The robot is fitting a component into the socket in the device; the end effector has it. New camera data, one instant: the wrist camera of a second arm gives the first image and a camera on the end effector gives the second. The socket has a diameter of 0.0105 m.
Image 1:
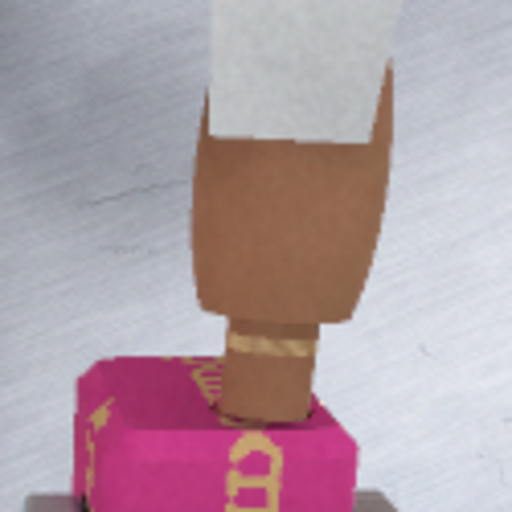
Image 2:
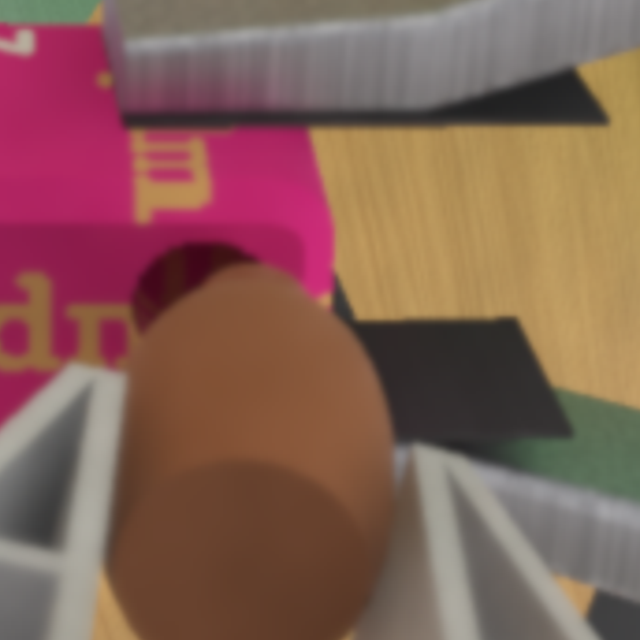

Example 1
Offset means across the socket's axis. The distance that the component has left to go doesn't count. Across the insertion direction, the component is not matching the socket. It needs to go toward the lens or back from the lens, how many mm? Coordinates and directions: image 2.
Toward the lens, 1 mm.
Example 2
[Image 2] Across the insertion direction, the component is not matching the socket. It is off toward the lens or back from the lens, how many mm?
Back from the lens, 1 mm.
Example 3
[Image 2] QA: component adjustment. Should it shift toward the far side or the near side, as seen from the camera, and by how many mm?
Near side, 1 mm
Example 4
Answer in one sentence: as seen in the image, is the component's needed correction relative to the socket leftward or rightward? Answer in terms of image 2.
Its needed correction is leftward.
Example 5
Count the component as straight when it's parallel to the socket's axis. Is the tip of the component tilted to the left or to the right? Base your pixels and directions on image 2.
The tip is tilted to the right.
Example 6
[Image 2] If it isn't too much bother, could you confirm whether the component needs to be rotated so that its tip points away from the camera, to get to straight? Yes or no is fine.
No
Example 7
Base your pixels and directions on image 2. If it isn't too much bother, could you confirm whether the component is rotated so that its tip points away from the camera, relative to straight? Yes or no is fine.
Yes
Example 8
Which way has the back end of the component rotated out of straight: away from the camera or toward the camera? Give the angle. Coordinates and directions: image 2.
Toward the camera, 4°
